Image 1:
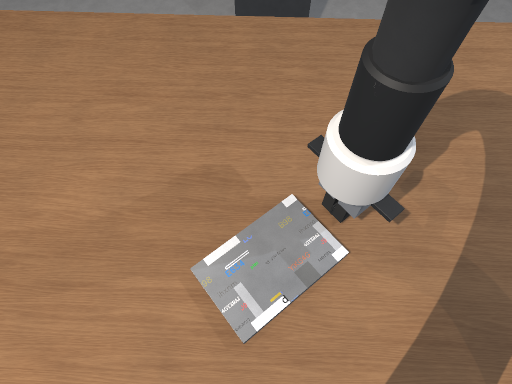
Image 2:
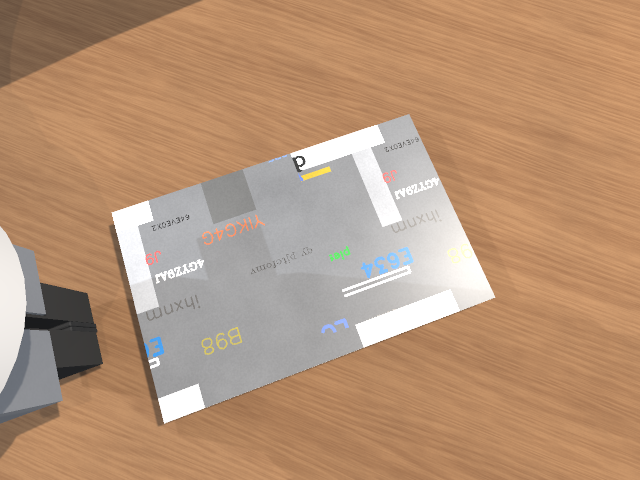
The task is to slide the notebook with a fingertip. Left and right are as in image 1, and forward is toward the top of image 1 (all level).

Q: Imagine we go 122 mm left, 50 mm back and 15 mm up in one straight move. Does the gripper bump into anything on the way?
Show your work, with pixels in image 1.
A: Path of the gripper's tip: (337, 208) to (227, 246)
Height above the table: 7 mm to 22 mm
After 21 mm, a finger hits the notebook at (324, 228).
Answer: Yes.
